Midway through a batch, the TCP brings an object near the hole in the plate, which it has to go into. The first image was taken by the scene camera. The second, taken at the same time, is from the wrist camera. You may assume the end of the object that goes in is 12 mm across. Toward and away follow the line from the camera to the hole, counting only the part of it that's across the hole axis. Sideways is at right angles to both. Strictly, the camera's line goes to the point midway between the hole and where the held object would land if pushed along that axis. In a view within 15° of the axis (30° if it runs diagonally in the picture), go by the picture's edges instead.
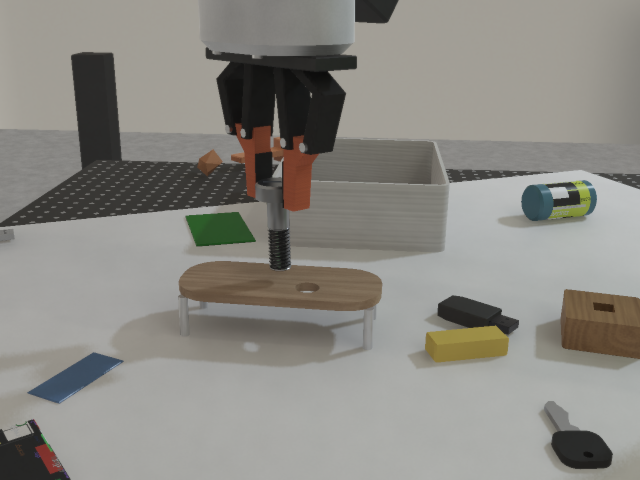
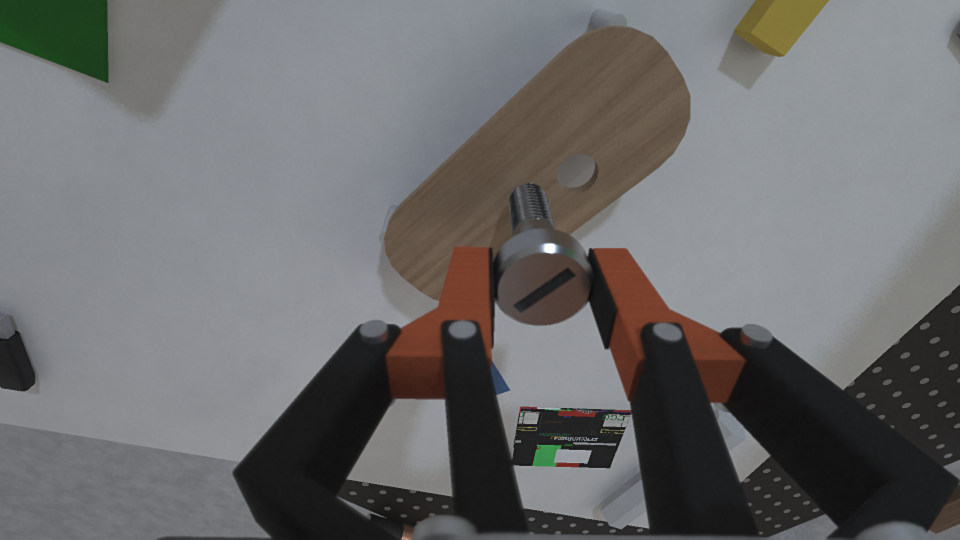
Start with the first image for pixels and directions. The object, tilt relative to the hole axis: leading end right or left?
Right

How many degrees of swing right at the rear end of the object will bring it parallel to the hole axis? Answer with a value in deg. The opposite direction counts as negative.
2

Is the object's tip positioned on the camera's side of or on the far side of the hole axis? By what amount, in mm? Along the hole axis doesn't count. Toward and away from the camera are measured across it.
Far side, 10 mm

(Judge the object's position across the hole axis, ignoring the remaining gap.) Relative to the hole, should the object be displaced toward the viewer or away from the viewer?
Toward the viewer

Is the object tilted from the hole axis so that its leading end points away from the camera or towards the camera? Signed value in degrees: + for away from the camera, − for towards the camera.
-1
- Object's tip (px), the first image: x=280, y=267
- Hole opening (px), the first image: x=307, y=287
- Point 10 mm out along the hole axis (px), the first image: x=307, y=269
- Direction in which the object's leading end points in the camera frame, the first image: [0.02, 0.95, 0.32]
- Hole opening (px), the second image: x=577, y=174
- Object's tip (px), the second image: x=527, y=200
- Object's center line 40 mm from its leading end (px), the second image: x=540, y=273
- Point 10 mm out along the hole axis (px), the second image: x=584, y=186
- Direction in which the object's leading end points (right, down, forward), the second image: [0.02, -0.56, 0.83]
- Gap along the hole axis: 7 mm
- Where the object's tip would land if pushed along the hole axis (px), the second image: x=525, y=190
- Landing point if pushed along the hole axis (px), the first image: x=280, y=280

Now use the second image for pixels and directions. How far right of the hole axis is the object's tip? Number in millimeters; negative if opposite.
-17

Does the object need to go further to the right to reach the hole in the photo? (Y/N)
Y
